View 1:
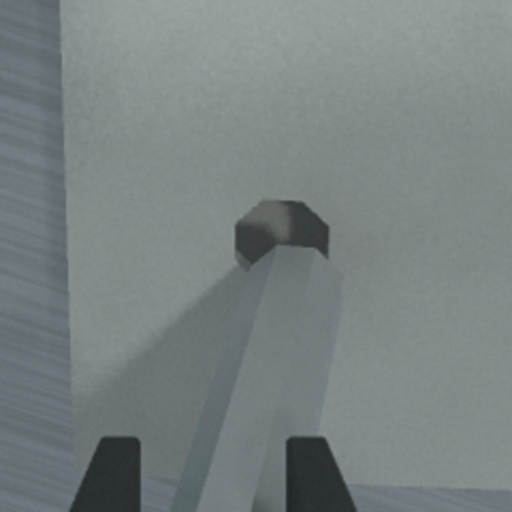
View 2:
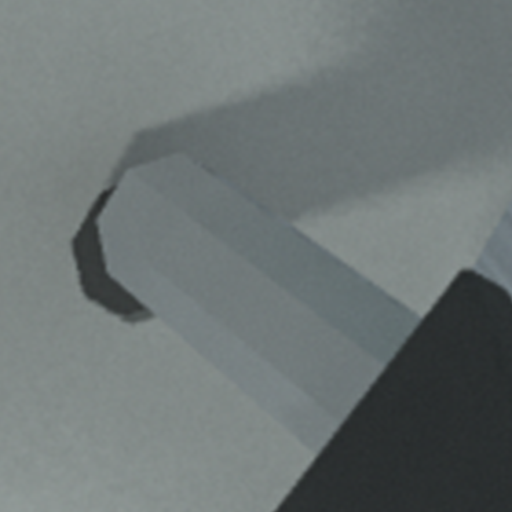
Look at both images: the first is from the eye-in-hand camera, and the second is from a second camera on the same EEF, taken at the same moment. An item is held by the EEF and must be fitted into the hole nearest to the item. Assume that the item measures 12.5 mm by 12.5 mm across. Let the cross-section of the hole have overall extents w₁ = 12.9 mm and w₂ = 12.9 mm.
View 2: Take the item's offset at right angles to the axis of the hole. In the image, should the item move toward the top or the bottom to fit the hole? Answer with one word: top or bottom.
bottom
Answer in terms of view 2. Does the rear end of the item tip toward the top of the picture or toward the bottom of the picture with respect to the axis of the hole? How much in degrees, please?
Down, 5.6°
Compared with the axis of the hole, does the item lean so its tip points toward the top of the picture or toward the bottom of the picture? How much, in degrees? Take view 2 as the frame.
Up, 5.6°
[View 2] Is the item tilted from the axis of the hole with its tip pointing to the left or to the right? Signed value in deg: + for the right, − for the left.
-5.2
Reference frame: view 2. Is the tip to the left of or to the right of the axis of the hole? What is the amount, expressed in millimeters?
Left, 0.1 mm
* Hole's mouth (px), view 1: [281, 243]
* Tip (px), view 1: [296, 288]
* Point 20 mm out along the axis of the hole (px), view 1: [279, 324]
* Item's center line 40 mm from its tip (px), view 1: [248, 471]
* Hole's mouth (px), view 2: [144, 250]
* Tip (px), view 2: [165, 224]
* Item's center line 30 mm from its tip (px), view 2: [322, 348]
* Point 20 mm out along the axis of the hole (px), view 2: [219, 307]
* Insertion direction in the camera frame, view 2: [-0.23, -0.10, 0.97]
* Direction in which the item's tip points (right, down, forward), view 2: [-0.32, -0.20, 0.93]
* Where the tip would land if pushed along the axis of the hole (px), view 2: [143, 209]
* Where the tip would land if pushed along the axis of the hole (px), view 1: [296, 264]
